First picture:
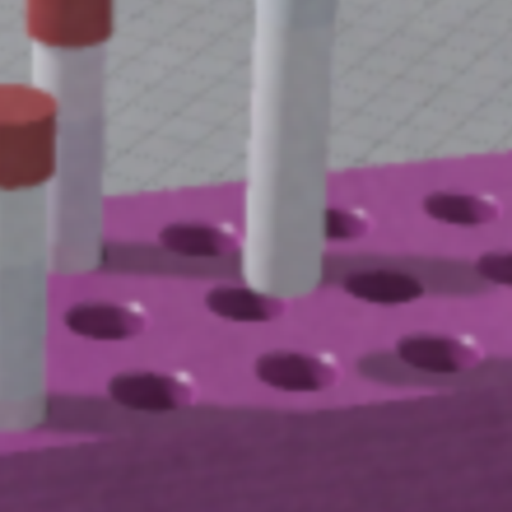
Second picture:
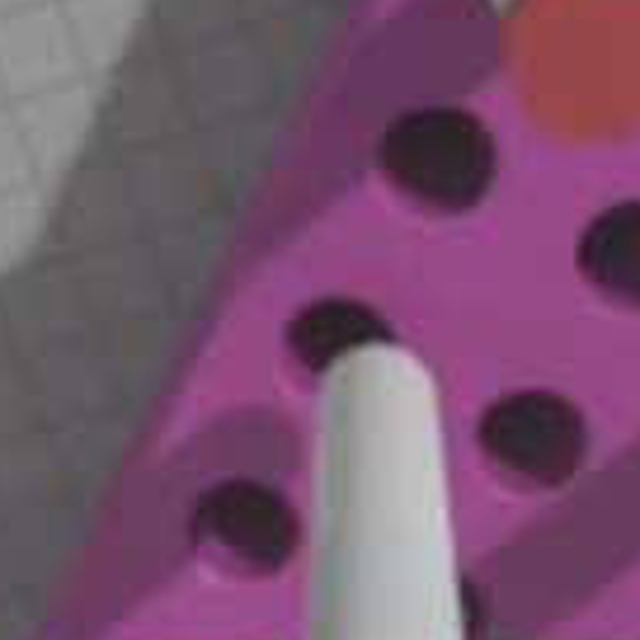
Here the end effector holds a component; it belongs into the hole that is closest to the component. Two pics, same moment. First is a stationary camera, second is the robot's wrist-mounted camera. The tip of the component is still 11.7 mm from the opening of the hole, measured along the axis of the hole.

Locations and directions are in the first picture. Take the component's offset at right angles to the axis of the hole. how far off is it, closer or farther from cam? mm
farther, 2.3 mm
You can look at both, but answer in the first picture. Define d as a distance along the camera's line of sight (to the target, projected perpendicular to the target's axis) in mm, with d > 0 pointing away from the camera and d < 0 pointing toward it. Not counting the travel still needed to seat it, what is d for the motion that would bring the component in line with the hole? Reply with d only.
-2.3
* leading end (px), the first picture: (282, 281)
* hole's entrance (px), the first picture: (298, 369)
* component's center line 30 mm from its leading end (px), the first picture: (292, 71)
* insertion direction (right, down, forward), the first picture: [-0.04, 0.91, 0.41]
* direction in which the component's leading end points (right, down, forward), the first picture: [-0.04, 0.91, 0.41]
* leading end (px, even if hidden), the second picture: (376, 397)
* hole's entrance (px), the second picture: (336, 355)
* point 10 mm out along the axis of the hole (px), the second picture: (335, 392)
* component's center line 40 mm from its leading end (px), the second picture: (382, 596)
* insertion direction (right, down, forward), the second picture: [0.03, -0.30, 0.95]
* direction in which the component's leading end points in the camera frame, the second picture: [0.04, -0.30, 0.95]
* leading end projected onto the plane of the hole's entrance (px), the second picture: (375, 353)
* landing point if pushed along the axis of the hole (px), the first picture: (278, 360)
